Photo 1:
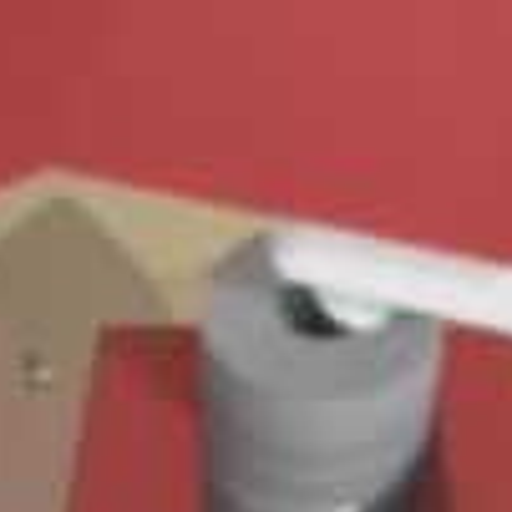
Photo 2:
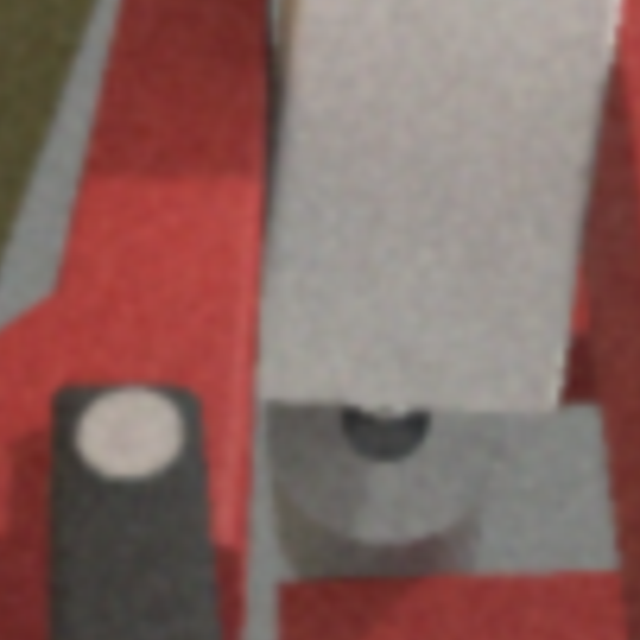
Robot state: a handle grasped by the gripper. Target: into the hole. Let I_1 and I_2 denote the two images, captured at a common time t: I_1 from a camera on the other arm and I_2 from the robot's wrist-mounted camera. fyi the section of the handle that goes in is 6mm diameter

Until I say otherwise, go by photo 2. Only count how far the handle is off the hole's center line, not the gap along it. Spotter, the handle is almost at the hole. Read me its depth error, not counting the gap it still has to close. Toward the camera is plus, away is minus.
-2.2 mm
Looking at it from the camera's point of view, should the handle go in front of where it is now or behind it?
front
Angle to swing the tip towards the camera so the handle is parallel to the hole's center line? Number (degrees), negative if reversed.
-19
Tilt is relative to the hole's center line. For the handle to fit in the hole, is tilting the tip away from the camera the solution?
Yes
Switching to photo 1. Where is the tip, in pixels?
(352, 294)
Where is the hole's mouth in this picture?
(320, 306)
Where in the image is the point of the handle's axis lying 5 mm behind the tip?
(380, 250)
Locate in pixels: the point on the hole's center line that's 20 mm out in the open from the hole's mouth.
(336, 82)
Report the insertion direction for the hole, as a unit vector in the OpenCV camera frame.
[0.00, 0.69, 0.73]
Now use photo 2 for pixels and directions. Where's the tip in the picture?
(385, 383)
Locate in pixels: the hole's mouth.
(385, 418)
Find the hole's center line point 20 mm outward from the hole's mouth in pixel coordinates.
(389, 322)
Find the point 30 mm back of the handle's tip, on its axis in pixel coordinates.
(427, 91)
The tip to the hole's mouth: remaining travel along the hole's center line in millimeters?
1.1 mm
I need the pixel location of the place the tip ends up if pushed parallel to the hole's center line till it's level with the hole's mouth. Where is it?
(384, 388)
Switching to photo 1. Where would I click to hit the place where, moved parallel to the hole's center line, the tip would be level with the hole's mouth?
(351, 305)
